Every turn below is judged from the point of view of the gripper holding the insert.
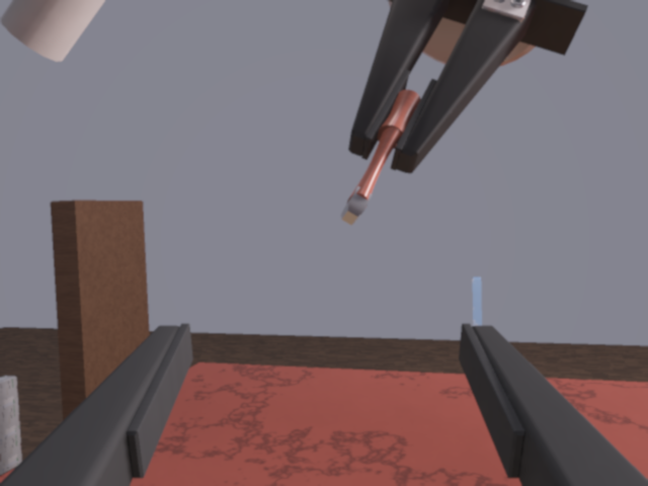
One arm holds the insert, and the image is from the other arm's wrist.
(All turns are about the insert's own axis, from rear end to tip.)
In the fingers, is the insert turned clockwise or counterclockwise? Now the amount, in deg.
16 deg counterclockwise

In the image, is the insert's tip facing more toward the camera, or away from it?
toward

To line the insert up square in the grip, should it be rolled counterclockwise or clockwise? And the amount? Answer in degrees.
16 deg clockwise
